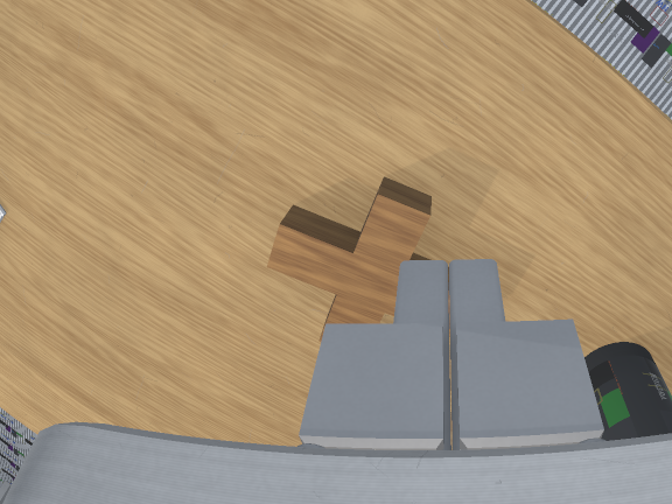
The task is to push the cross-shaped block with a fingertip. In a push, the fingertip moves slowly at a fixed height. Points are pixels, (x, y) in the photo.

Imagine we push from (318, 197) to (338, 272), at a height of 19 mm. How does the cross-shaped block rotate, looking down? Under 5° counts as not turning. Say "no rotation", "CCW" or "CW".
CCW
